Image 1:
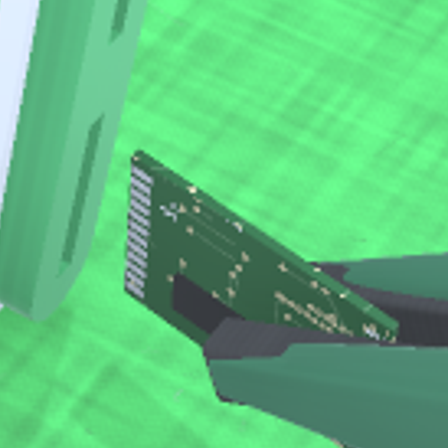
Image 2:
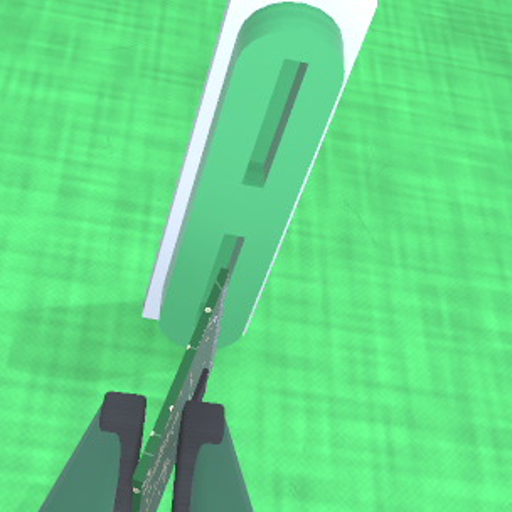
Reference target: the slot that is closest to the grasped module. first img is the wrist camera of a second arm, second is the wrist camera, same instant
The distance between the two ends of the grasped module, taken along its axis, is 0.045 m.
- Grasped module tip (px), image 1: x=130, y=221
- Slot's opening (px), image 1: x=80, y=197
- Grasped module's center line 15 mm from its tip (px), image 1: x=210, y=277
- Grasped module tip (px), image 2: x=216, y=318
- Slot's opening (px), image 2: x=217, y=283
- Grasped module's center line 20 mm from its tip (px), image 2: x=182, y=402
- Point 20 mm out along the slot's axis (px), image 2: x=211, y=374
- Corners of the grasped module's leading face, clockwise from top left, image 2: x=221, y=266, x=230, y=269, x=212, y=366, x=204, y=364
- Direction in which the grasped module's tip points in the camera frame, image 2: [0.28, -0.54, 0.79]
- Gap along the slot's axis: 8.0 mm
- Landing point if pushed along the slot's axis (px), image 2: x=219, y=283
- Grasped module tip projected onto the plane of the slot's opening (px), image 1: x=81, y=196
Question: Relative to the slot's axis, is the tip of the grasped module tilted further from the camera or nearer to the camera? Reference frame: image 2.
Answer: Further
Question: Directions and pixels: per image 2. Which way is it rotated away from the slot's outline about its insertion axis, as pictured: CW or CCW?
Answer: CCW
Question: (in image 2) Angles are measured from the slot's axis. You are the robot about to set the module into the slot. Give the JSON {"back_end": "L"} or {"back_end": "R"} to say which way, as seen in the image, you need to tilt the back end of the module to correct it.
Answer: {"back_end": "R"}
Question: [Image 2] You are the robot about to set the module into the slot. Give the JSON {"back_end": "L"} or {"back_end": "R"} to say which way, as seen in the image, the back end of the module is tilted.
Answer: {"back_end": "L"}
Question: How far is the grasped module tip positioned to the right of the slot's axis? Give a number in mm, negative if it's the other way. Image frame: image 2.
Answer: +0.3
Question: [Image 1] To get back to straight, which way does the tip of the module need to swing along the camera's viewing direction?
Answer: Toward the camera
